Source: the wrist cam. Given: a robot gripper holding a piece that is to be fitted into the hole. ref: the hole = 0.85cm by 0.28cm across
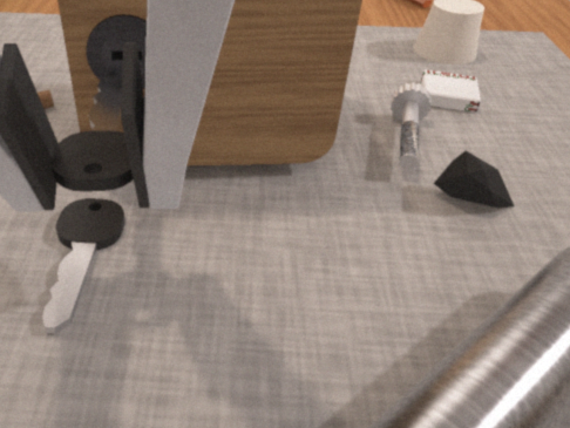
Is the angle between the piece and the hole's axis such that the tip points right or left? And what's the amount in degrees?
0°
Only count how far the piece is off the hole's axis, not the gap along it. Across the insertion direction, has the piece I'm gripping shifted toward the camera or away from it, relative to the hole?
It has shifted away from the camera.
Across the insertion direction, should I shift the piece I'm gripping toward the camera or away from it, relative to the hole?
I should shift it toward the camera.
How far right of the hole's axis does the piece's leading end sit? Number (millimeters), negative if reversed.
-3.1
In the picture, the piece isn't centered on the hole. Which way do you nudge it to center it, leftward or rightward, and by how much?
Rightward, 3.1 mm
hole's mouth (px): (126, 55)
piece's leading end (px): (111, 79)
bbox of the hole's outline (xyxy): [111, 50, 142, 60]
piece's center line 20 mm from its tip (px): (104, 116)
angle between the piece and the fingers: 66°
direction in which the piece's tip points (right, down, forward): [-0.05, -0.65, 0.76]
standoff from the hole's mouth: 2.3 mm
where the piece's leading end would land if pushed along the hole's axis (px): (112, 75)
